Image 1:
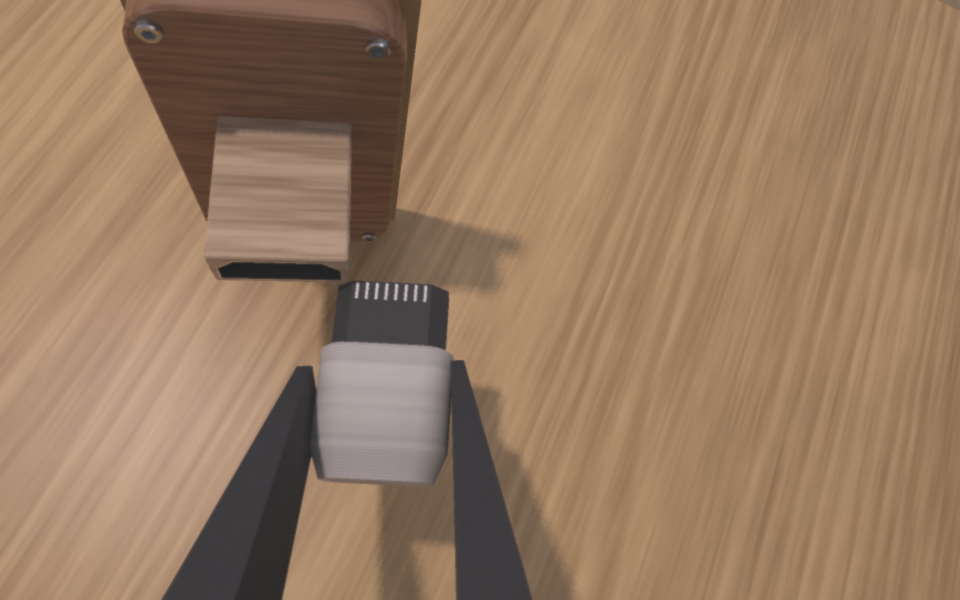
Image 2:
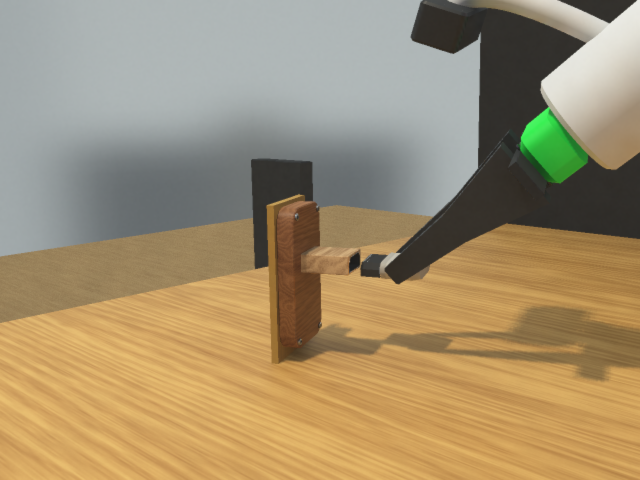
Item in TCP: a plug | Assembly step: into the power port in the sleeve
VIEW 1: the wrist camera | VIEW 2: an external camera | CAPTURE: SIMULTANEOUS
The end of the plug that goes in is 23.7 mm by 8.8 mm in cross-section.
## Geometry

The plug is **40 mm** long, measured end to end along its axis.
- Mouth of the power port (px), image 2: (354, 261)
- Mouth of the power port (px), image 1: (280, 271)
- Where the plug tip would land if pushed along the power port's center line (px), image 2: (364, 263)
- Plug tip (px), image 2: (366, 263)
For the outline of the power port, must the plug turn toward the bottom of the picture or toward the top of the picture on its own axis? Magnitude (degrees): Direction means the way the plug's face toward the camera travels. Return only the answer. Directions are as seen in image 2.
Up, 8.3 degrees
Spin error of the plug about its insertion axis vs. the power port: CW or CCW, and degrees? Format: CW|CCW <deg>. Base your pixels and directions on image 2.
CCW 8.3
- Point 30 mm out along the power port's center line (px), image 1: (271, 419)
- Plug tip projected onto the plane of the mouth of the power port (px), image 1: (394, 284)
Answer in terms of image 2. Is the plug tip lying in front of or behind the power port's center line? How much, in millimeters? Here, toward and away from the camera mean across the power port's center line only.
Behind, 24 mm
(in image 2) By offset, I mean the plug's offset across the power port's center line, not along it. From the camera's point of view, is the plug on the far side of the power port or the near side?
The far side
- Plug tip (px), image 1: (394, 289)
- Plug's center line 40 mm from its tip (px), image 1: (376, 479)
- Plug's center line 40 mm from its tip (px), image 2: (424, 268)
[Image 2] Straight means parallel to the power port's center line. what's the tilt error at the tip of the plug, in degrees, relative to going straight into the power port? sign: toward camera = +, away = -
-5.2°
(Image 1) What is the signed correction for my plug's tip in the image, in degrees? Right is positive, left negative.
-5.2°
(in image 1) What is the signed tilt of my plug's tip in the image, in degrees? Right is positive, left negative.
5.2°
